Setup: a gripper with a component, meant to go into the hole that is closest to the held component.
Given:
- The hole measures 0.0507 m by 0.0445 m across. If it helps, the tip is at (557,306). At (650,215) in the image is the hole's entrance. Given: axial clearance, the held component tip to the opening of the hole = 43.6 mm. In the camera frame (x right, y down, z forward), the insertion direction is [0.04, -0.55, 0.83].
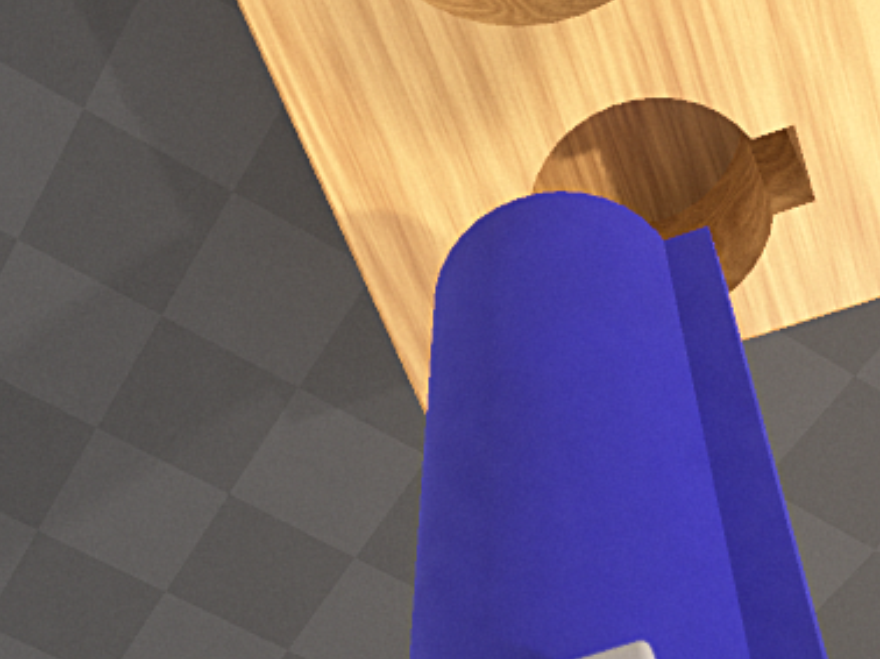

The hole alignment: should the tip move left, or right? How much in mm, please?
17.5 mm right
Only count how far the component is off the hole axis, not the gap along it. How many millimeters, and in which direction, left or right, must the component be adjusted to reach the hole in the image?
17.5 mm, right
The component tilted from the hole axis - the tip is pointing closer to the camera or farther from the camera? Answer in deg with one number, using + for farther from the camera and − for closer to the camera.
0
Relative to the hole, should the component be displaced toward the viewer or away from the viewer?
Away from the viewer
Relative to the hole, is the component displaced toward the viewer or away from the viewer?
Toward the viewer
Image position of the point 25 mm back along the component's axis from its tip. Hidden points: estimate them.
(563,386)
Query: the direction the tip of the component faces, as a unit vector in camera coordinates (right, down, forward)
[0.04, -0.55, 0.83]
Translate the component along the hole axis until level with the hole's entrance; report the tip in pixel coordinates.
(549,195)
